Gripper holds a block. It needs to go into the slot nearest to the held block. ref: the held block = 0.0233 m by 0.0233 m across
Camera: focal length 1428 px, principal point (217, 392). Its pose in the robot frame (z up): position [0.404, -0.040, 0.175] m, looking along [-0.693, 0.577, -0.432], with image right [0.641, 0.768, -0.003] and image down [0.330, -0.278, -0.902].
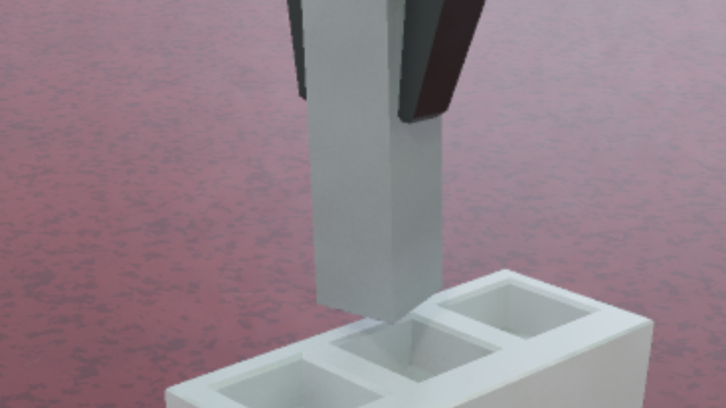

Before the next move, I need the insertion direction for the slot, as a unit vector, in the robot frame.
[0.00, 0.00, -1.00]
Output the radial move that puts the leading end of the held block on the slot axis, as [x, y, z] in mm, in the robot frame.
[13.0, 0.2, 0.0]
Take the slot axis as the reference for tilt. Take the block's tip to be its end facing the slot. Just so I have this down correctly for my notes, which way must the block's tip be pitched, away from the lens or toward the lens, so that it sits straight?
Toward
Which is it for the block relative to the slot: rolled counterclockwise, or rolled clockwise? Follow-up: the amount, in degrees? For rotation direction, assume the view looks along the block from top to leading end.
11° counterclockwise
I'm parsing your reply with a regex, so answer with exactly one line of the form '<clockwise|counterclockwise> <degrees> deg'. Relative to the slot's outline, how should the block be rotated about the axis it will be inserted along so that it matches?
clockwise 11 deg
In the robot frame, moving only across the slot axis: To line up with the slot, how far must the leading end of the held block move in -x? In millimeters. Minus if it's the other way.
-13
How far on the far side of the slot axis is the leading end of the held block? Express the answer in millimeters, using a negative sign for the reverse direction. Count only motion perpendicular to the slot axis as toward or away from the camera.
9
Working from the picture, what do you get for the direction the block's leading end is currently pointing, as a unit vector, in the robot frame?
[0.00, 0.10, -0.99]
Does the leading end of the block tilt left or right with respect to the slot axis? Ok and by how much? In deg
4° right
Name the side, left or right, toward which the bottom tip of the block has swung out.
right
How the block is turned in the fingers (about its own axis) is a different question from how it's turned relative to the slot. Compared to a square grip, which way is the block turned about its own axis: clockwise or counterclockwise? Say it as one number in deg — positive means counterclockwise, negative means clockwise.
0
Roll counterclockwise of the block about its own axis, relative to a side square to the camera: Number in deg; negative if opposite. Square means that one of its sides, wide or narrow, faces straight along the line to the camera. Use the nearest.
-34
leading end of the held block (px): (380, 297)
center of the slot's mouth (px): (415, 345)
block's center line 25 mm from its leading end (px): (377, 207)
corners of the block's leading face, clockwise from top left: (320, 305), (368, 273), (439, 290), (392, 324)
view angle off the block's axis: 64°
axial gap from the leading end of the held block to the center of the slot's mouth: 9 mm
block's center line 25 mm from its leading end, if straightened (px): (384, 205)
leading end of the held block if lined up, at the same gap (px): (417, 312)
